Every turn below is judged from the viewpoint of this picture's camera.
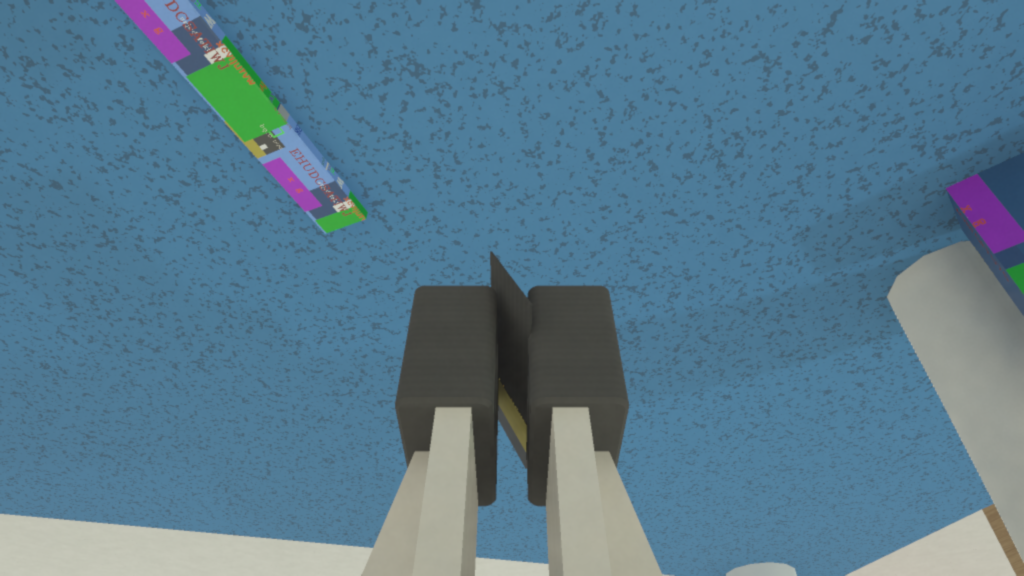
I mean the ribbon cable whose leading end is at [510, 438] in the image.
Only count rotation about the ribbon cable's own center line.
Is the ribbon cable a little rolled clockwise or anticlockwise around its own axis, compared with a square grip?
anticlockwise
